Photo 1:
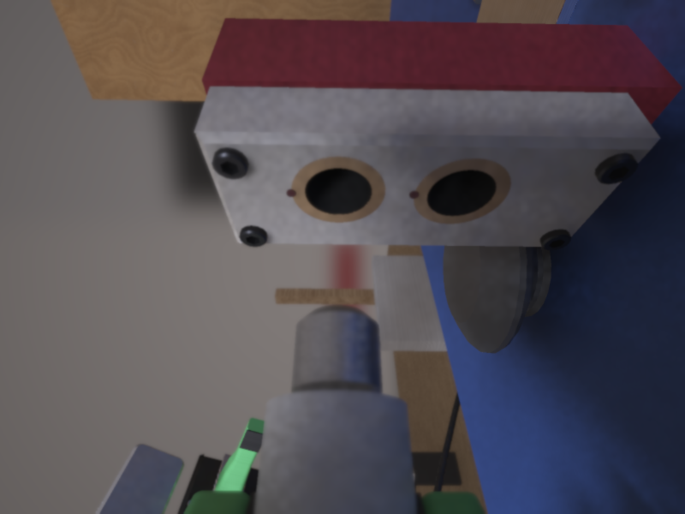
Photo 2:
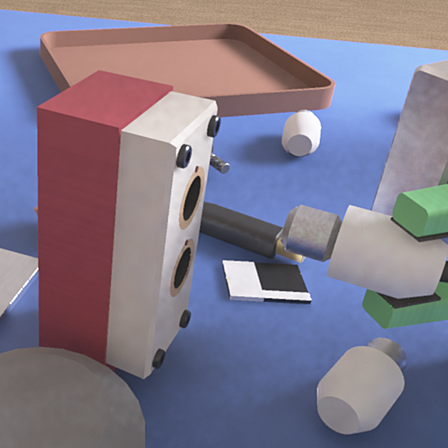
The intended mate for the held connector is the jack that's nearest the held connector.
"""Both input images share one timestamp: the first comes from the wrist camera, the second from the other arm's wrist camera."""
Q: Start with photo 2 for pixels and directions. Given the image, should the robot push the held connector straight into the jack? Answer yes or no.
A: Yes. It's lined up and straight, so guide it straight in.
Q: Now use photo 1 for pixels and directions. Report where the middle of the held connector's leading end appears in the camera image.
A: (337, 317)
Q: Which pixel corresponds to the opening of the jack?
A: (338, 193)
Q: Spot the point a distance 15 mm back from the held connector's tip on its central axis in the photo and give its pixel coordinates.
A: (336, 414)
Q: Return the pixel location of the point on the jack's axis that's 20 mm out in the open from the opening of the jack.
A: (337, 276)
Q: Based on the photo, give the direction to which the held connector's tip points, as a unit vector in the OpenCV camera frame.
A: [0.00, -0.84, 0.55]
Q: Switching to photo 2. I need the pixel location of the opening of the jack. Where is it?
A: (192, 198)
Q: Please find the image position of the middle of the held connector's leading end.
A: (286, 225)
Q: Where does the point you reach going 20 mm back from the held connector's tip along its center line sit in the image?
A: (361, 247)
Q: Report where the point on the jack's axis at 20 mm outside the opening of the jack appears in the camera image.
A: (258, 217)
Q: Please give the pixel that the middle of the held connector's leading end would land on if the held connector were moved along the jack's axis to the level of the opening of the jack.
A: (191, 198)
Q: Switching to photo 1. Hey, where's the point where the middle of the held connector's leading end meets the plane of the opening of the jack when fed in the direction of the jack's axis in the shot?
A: (339, 192)
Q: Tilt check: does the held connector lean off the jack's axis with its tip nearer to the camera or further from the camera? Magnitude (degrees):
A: 0°
